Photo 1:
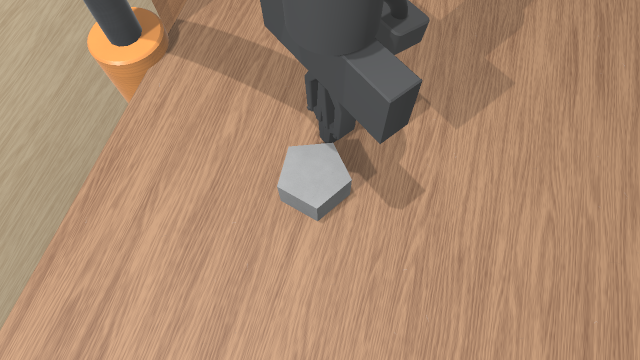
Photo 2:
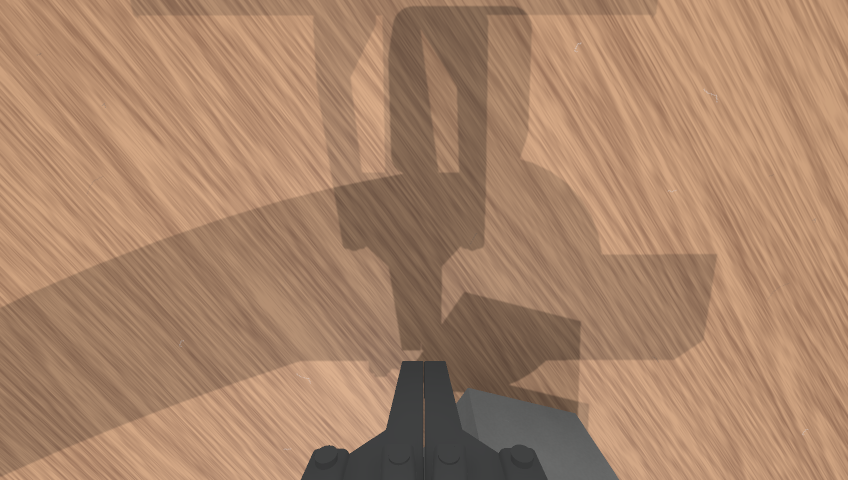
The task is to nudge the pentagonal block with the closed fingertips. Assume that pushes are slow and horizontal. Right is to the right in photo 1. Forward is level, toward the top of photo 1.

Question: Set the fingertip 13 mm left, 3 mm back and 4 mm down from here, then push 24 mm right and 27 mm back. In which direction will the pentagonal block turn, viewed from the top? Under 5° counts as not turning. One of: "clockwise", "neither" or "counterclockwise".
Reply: clockwise
